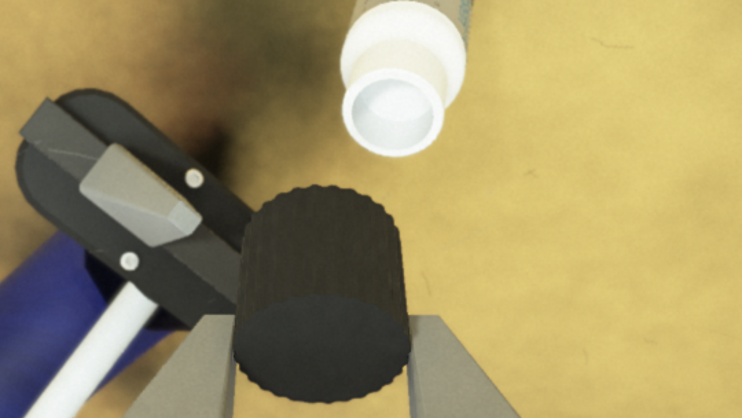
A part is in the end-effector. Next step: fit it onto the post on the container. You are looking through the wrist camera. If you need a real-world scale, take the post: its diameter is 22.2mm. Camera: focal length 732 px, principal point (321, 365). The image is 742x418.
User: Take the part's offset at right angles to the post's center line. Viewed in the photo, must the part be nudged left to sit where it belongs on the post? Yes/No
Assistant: No

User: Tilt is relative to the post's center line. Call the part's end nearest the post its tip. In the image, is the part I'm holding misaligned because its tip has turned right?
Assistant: No

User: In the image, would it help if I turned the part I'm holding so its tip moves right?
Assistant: Yes

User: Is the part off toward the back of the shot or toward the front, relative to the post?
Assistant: Toward the back

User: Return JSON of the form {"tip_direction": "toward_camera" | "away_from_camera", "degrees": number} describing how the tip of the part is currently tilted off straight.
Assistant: {"tip_direction": "away_from_camera", "degrees": 3}
